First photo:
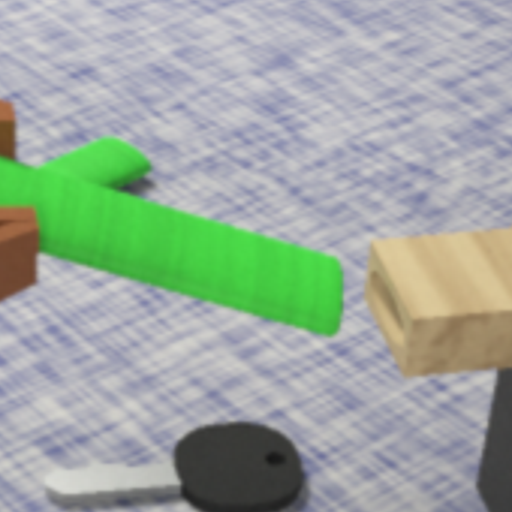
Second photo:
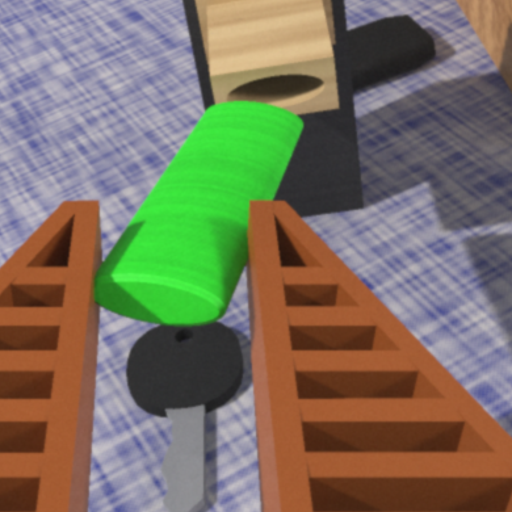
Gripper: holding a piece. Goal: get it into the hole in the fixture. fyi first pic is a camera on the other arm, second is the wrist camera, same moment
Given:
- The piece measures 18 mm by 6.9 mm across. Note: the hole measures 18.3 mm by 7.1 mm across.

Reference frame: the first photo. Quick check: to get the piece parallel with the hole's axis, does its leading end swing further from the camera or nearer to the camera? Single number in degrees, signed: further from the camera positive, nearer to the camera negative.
-2
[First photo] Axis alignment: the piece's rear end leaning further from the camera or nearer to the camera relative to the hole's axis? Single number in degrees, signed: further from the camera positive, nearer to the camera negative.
-2
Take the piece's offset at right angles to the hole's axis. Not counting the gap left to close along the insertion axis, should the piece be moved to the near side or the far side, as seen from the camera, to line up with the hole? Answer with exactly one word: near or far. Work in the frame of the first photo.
near
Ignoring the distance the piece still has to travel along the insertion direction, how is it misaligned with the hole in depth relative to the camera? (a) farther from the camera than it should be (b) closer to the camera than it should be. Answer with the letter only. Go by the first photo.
a
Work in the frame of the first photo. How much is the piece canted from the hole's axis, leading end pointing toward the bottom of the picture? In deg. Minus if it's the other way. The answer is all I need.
21
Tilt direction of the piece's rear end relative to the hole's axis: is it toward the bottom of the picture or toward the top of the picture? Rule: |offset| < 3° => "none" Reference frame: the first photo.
Up
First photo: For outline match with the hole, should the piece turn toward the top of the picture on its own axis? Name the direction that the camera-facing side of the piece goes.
Yes
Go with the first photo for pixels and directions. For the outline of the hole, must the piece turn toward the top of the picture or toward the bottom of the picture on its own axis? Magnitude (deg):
11° up
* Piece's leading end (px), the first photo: (337, 297)
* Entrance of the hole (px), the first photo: (386, 307)
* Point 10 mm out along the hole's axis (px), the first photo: (326, 313)
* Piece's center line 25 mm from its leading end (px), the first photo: (191, 254)
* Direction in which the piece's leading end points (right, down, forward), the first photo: [0.95, 0.26, 0.18]
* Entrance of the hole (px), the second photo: (275, 92)
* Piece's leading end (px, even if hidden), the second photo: (254, 118)
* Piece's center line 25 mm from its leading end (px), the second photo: (226, 169)
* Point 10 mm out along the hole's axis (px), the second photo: (279, 123)
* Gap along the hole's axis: 7.0 mm
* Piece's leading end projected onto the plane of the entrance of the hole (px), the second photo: (252, 97)
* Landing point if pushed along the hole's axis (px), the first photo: (378, 294)
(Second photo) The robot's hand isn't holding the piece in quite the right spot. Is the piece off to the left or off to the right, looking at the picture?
It's off to the left.
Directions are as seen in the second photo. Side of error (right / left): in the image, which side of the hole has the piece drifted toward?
Left
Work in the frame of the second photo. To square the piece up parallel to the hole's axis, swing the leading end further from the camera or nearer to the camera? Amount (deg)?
18° nearer
